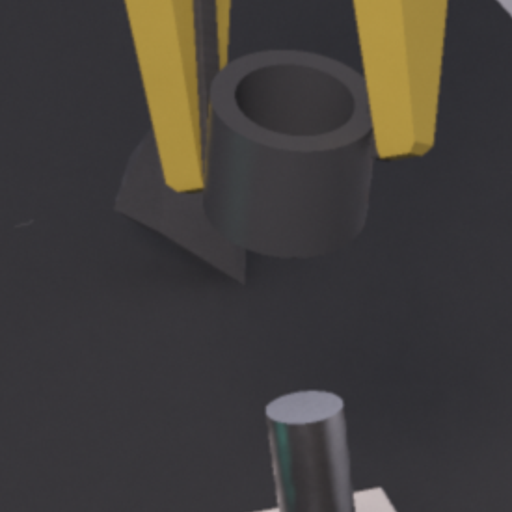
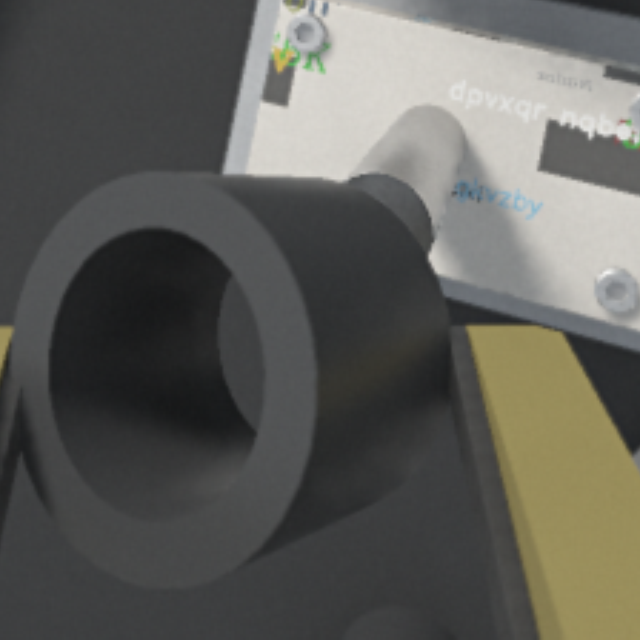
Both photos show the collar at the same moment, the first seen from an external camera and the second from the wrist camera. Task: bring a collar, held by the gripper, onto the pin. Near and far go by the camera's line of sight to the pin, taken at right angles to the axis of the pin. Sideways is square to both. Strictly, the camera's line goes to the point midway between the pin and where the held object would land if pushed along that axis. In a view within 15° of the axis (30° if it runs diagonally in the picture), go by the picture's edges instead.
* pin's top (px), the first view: (304, 407)
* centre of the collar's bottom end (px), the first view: (285, 207)
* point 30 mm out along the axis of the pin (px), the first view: (282, 234)
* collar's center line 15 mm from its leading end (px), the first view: (292, 131)
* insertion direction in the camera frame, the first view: [0.02, 0.89, 0.45]
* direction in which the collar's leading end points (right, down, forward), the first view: [-0.21, 0.71, 0.67]
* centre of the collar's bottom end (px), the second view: (309, 338)
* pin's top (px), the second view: (376, 230)
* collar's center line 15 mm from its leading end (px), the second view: (202, 359)
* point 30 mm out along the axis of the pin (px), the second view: (326, 314)
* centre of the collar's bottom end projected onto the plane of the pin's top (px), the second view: (371, 235)
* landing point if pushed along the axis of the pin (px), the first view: (309, 406)

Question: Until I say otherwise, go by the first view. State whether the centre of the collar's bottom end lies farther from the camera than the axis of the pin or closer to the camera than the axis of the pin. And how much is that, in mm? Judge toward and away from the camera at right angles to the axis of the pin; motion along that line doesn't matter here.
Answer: 0.2 mm farther

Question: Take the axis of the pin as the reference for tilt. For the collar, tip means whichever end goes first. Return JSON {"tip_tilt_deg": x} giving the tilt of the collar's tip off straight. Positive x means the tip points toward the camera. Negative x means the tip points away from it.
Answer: {"tip_tilt_deg": -19.5}

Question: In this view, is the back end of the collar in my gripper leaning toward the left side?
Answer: No

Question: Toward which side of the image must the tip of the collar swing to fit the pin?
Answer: Right

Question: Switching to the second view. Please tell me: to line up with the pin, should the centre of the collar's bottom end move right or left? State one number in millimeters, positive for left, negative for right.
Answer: -0.2
